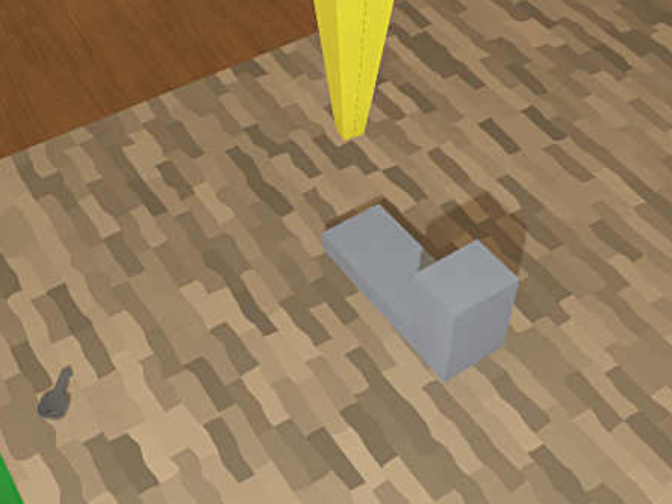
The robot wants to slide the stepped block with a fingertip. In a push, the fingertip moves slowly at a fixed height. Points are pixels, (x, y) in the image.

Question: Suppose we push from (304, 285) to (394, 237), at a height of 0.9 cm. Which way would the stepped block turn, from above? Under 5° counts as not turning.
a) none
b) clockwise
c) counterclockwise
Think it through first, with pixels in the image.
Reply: In the image, it goes mostly right.
The center of mass is at (433, 295). Projected to the push's height, it's at (431, 310).
The push's line passes above the center of mass.
Pushing right, above the center of mass, turns it clockwise.
Answer: b
